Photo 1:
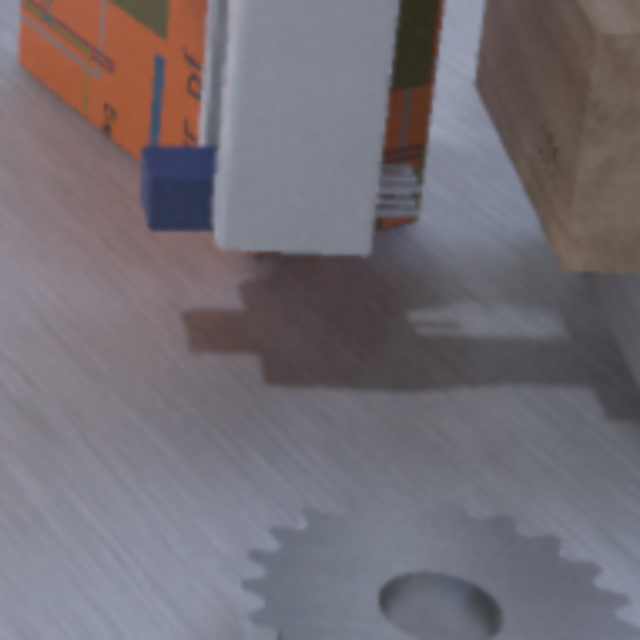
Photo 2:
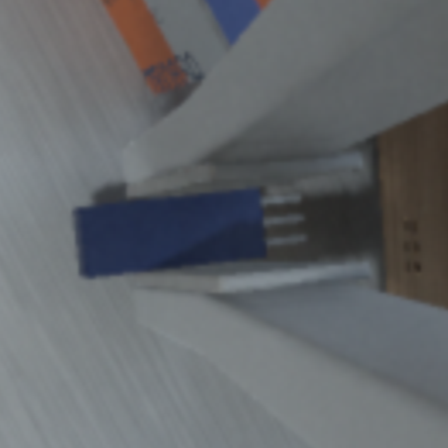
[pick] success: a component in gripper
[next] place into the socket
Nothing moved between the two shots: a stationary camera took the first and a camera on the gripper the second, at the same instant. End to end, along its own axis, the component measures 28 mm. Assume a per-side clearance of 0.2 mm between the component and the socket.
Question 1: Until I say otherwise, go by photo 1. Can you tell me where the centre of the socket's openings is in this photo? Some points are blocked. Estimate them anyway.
(547, 151)

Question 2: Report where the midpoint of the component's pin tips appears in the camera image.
(415, 189)

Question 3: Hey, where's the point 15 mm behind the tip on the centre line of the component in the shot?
(271, 188)

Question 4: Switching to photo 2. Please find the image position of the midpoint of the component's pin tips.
(298, 218)

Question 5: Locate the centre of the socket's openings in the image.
(411, 246)

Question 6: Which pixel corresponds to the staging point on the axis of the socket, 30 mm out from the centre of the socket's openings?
(177, 267)

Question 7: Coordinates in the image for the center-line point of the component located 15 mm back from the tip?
(184, 231)

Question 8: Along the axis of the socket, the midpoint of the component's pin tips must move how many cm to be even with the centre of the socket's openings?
1.17 cm

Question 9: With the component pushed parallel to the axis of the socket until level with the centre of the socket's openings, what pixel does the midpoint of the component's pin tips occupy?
(384, 210)

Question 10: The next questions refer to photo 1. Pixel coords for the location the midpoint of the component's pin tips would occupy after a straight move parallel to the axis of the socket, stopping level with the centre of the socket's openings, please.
(529, 194)

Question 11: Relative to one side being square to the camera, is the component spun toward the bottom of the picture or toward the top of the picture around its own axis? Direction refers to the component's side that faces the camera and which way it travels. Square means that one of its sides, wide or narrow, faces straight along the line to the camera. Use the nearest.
down

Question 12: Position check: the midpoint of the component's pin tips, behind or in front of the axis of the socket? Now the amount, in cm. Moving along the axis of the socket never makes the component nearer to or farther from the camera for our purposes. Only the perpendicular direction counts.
behind, 0.70 cm

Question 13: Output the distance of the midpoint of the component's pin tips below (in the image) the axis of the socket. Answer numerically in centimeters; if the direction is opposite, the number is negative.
0.45

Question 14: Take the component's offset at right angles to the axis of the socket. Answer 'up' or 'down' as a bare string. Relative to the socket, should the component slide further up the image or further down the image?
up

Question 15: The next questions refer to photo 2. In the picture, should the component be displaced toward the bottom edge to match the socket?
Yes

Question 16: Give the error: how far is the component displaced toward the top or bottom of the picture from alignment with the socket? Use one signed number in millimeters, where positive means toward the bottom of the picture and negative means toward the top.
-4.7 mm

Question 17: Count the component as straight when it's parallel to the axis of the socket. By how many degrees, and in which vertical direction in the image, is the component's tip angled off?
1.6° up

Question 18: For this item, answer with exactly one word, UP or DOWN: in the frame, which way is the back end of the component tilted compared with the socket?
DOWN
